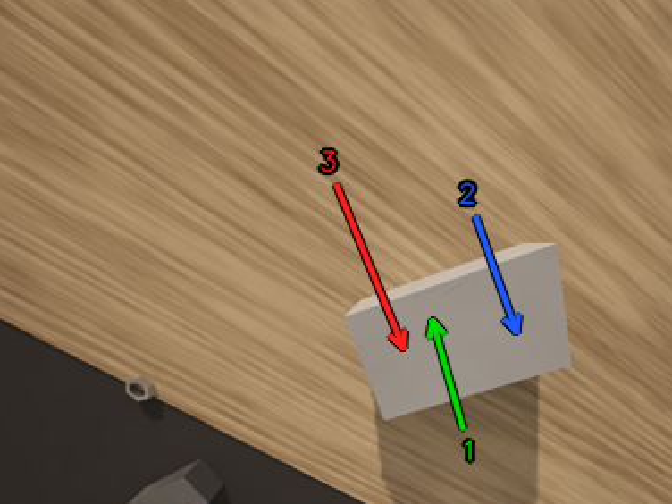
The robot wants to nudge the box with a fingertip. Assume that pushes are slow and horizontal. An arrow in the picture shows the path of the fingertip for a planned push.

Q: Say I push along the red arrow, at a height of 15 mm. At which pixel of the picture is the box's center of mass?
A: (455, 329)

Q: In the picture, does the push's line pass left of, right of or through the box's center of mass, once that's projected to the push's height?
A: Left of it

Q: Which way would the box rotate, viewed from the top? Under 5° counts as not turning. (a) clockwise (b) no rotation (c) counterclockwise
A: c
